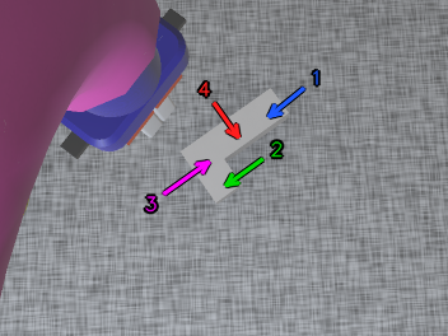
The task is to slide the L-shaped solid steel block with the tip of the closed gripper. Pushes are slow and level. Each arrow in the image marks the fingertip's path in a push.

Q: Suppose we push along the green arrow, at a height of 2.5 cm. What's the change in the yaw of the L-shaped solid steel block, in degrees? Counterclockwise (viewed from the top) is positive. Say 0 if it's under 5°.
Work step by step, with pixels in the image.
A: The push goes from (261, 159) to (226, 184).
In the image, it goes mostly left.
The center of mass is at (232, 144).
The push's line passes below the center of mass.
Pushing left, below the center of mass, turns it clockwise.
Answer: -20
